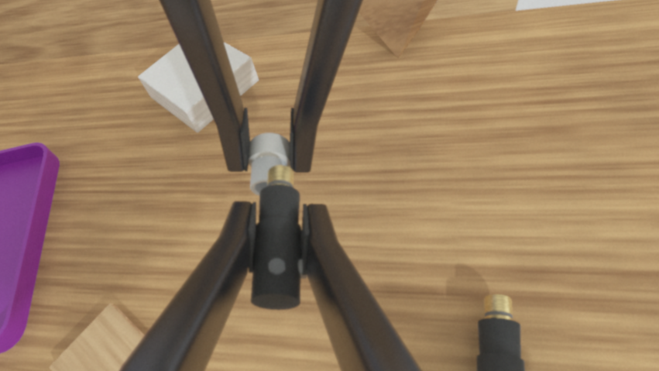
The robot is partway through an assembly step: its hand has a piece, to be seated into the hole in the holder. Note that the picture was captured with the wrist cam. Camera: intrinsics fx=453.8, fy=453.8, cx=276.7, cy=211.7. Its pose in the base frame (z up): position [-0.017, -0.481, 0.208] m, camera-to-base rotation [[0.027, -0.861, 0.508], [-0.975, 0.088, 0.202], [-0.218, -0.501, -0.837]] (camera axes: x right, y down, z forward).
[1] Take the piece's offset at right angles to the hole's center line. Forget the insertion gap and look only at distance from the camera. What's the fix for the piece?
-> Move it away from the camera.
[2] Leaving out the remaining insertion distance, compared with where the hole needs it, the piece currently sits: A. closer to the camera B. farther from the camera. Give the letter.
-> A
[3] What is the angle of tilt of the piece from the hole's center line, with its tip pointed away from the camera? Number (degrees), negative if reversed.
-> 3.3
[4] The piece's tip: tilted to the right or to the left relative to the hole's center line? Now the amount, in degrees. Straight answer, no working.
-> 0.3° right
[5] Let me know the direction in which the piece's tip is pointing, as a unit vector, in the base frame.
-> [1.00, -0.01, 0.02]
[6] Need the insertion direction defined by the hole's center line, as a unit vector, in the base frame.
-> [1.00, -0.02, 0.07]
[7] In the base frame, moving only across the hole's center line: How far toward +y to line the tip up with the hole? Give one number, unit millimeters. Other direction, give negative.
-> 8.6
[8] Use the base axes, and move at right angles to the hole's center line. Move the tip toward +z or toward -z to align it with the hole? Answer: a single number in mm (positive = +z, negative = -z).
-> -13.8
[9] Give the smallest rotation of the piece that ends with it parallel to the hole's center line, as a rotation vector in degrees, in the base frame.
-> [0, -3, -1]
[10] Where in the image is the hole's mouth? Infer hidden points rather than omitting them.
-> (268,189)
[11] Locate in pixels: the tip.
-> (280,172)
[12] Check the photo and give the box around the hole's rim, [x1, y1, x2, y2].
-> [254, 182, 281, 195]
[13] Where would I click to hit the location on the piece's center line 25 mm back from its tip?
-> (278,227)
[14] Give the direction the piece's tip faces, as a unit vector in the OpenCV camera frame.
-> [0.04, -0.87, 0.49]
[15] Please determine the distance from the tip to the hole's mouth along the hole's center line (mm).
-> 0.4
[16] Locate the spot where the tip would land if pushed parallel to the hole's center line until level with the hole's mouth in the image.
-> (280,171)
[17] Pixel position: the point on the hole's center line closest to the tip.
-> (268,190)
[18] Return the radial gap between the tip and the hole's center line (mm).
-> 16.3
